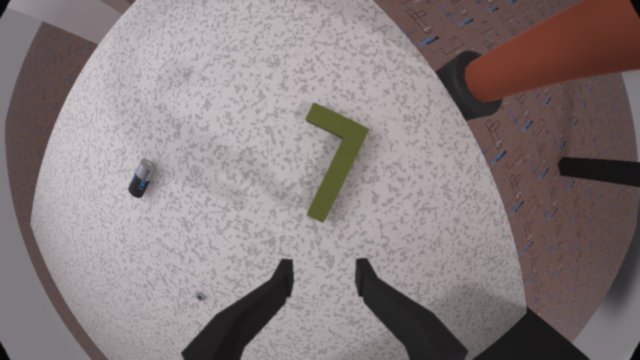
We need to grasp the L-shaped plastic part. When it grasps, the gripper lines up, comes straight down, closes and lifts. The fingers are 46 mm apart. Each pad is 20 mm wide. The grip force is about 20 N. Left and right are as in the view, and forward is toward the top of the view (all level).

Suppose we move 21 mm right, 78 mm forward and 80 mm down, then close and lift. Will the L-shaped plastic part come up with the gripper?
Yes

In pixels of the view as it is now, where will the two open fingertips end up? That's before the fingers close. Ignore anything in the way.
(322, 162) and (367, 162)

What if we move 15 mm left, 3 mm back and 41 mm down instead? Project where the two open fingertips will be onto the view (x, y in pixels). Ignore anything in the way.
(283, 251) and (332, 252)

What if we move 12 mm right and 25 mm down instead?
(311, 256) and (365, 255)

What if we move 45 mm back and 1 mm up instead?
(296, 316) and (351, 316)

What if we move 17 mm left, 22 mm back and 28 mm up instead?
(266, 314) and (333, 316)
